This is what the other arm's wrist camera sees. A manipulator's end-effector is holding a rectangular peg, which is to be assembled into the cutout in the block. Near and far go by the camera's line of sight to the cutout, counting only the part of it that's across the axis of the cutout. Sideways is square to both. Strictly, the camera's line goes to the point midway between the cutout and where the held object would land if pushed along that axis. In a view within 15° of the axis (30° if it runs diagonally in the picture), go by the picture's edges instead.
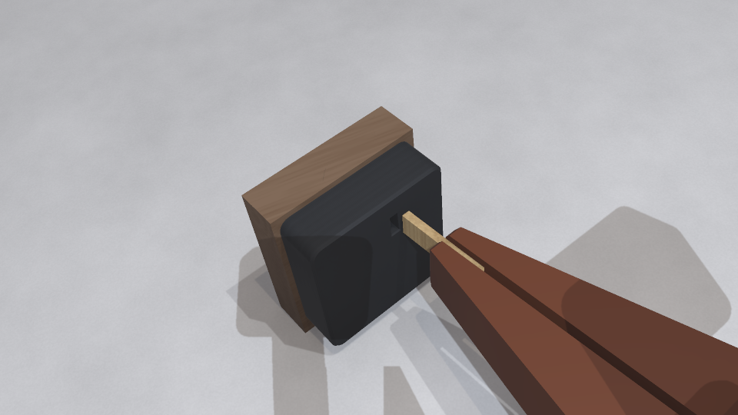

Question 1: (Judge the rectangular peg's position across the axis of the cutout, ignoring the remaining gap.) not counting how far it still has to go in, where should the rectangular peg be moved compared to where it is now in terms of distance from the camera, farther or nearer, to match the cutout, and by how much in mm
nearer, 2.9 mm
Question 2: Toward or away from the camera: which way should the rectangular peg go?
Toward the camera
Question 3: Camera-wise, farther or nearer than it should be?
Farther
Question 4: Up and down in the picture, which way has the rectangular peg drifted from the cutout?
Up
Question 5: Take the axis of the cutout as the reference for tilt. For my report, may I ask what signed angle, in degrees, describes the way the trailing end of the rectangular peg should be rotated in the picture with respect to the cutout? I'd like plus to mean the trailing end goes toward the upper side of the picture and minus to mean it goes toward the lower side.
-2.2°
